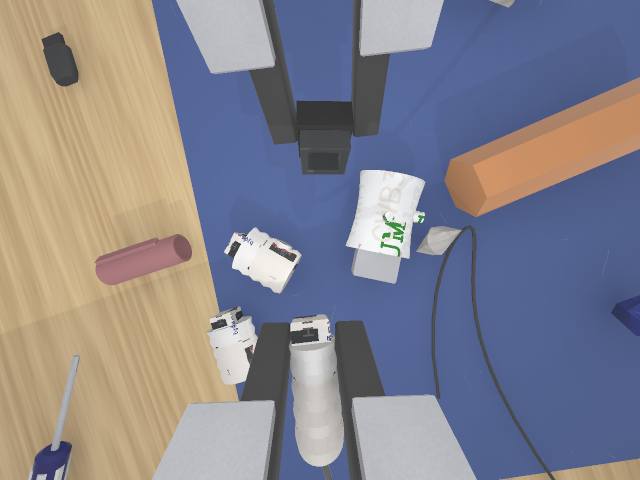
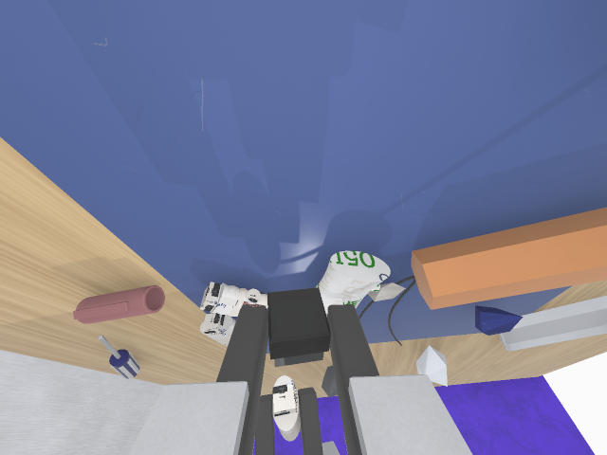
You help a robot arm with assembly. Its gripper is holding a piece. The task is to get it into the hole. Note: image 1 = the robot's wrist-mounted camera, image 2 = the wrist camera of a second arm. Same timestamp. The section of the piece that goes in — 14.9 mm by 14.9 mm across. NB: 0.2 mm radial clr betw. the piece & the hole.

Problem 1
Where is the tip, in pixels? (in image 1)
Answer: [309, 318]

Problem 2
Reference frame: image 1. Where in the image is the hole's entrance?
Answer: [324, 163]

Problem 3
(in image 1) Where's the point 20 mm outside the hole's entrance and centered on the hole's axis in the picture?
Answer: [325, 203]

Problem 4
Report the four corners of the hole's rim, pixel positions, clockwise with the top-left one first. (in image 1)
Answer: [307, 153], [342, 153], [338, 171], [308, 171]

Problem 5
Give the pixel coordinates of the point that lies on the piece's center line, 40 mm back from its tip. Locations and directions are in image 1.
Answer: [319, 425]

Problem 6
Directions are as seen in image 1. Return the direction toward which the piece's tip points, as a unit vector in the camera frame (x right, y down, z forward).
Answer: [-0.10, -0.98, 0.16]

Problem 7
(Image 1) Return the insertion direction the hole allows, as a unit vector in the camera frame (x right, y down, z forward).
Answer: [-0.01, -0.98, 0.22]

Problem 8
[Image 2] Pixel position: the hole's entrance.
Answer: [296, 340]

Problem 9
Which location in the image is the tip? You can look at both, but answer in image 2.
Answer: [283, 397]

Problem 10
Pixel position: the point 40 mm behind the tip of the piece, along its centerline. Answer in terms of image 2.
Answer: [288, 413]

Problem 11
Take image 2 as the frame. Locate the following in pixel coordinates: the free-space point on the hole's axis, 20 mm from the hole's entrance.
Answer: [295, 361]

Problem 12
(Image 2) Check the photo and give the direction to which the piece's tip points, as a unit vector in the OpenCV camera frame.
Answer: [-0.05, -0.78, -0.62]

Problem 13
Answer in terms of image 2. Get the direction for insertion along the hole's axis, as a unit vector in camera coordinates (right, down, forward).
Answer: [0.03, -0.83, -0.56]

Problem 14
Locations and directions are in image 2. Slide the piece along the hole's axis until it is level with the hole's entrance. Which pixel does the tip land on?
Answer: [281, 339]

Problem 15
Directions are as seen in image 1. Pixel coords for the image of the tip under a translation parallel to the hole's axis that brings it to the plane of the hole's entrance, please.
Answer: [309, 165]

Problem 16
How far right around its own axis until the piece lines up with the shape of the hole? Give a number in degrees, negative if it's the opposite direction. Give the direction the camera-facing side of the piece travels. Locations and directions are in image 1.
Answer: 0

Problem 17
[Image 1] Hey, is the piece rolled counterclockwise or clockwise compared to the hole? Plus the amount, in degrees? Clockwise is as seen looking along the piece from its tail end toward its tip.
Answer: 0°

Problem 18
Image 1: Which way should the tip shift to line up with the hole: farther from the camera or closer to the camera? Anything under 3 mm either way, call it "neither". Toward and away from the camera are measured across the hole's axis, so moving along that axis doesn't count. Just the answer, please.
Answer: neither

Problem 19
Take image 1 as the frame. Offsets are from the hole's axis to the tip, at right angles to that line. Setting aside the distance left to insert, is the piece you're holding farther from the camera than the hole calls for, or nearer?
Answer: Farther

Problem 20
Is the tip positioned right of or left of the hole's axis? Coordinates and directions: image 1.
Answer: Left

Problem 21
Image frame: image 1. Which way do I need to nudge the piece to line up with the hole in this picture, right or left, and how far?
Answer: Right, 7.2 mm

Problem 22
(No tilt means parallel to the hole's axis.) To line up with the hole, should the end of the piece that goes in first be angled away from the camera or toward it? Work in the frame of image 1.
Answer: away

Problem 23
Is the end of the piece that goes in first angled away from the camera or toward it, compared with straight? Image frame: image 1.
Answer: toward

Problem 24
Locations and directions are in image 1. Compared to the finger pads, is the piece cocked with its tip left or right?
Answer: Left

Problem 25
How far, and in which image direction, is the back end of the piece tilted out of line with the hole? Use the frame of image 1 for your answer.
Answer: 5° to the right

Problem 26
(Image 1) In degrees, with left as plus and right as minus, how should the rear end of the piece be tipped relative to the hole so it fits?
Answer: +5°
